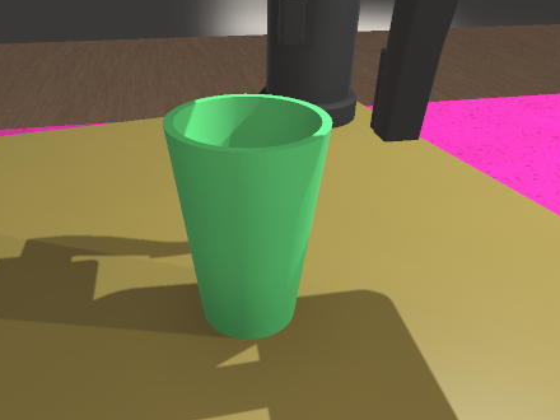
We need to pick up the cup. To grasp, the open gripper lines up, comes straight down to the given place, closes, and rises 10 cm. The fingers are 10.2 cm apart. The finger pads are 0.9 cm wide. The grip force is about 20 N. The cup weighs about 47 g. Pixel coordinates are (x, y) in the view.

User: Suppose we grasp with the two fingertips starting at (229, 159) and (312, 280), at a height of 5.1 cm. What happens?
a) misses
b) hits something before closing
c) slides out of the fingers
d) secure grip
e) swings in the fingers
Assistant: d
